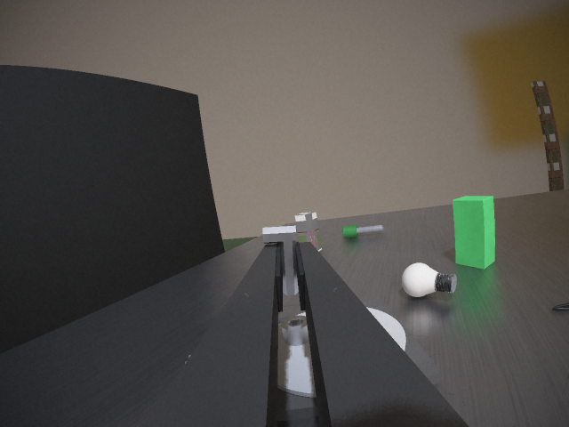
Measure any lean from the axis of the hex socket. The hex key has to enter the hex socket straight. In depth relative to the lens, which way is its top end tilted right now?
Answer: Toward the lens
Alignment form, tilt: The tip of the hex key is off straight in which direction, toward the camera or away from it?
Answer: The tip is off straight by 9° away from the camera.
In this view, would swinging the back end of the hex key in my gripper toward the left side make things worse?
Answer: No
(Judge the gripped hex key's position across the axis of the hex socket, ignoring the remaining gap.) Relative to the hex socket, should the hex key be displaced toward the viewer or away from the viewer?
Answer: Away from the viewer
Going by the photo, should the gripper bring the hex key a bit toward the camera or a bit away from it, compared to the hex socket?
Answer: A bit away from the camera, 4.9 mm.
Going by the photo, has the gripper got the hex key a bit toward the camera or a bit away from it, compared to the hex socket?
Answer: A bit toward the camera, 4.9 mm.
